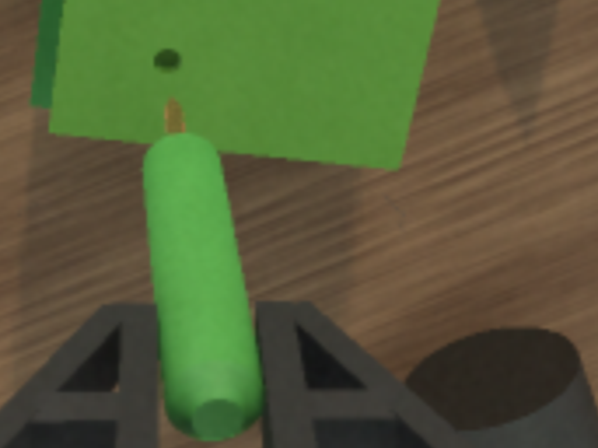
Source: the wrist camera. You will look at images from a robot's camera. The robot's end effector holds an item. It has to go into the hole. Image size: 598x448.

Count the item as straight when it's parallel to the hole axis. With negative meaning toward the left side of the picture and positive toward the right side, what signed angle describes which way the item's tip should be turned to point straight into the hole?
+2°

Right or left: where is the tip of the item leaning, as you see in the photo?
left

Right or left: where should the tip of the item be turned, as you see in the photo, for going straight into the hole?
right

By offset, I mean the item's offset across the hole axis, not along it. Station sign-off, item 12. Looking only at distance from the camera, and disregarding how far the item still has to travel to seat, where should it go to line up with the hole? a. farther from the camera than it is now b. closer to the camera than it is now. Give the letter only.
b

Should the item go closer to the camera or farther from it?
Closer
